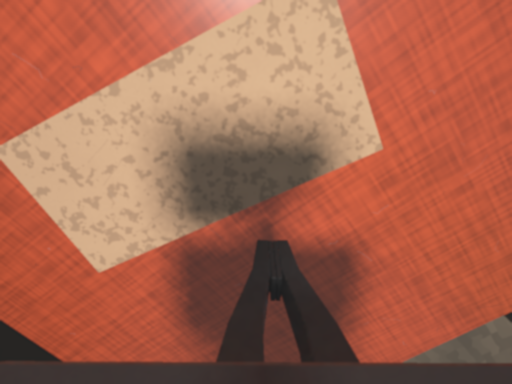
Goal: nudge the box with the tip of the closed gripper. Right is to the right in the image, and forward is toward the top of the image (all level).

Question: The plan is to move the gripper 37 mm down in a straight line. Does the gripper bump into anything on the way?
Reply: No.
